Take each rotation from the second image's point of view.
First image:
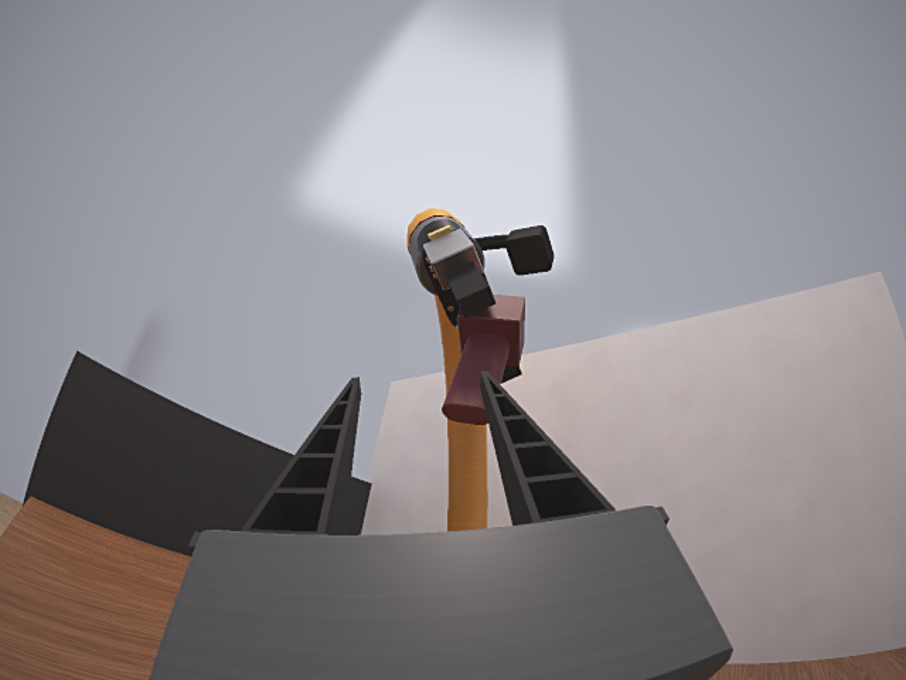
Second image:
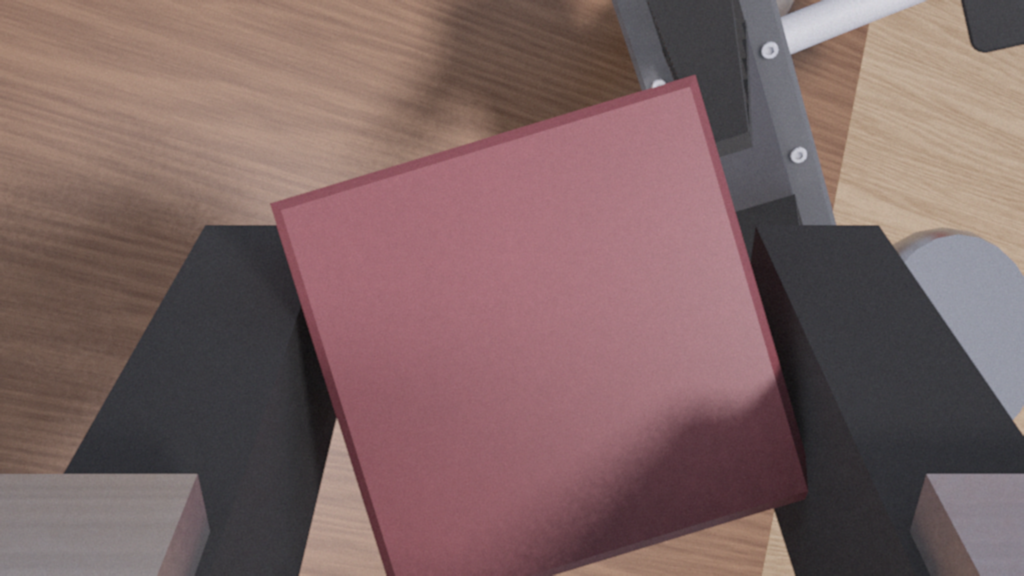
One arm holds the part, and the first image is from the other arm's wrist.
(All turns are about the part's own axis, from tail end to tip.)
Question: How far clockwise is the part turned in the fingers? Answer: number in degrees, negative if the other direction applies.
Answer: -17
